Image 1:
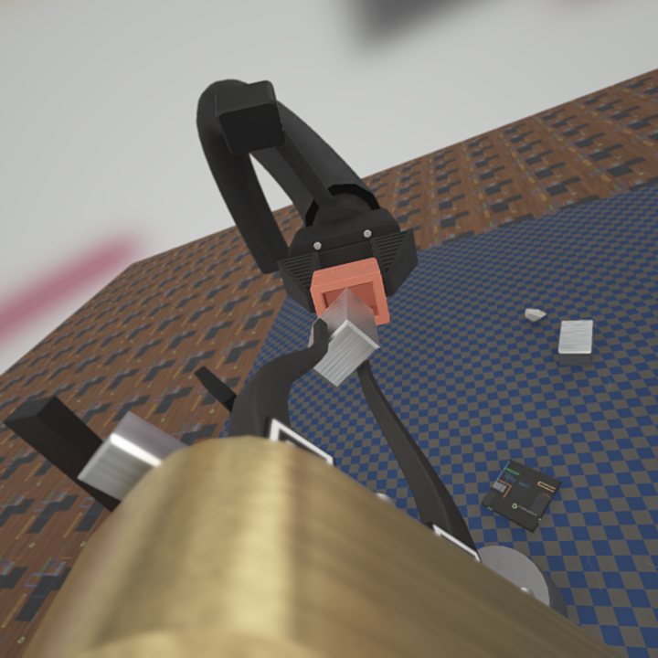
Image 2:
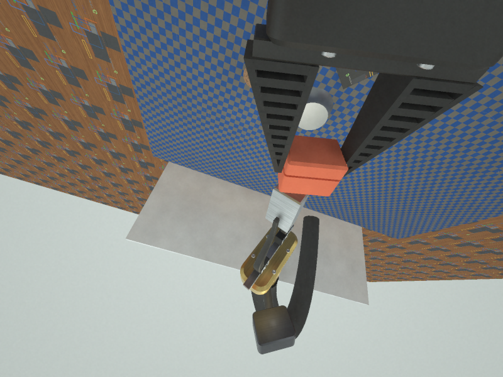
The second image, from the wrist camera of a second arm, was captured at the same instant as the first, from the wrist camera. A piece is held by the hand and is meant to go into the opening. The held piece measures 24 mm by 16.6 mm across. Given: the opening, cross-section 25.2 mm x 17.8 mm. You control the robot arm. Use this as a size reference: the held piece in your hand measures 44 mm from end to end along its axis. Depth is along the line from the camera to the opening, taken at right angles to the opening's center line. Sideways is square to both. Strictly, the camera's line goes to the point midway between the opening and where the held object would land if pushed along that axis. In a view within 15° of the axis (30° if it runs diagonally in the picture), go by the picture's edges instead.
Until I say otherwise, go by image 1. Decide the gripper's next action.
Swing the piece's tail end 3.2 deg away from the viewer, pivoting on its tip. Roll it 34.9 deg clockwise, as seen from its tail end. Shift the piece 4.2 mm to the right. Then guide it straight in.
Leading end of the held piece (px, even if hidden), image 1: [342, 316]
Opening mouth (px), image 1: [350, 305]
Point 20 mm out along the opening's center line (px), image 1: [352, 321]
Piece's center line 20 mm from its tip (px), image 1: [342, 332]
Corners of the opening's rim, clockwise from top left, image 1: [322, 294], [372, 283], [378, 315], [330, 326]
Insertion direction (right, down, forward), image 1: [0.02, -0.42, 0.91]
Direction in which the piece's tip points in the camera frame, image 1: [0.04, -0.37, 0.93]
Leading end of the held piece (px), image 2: [292, 189]
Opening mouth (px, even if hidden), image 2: [302, 179]
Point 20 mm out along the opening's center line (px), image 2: [294, 195]
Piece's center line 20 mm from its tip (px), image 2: [286, 205]
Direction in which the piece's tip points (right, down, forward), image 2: [0.09, -0.66, -0.74]
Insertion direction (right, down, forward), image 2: [0.09, -0.62, -0.78]
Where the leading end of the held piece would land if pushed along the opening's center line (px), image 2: [296, 179]
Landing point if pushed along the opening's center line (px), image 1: [342, 306]
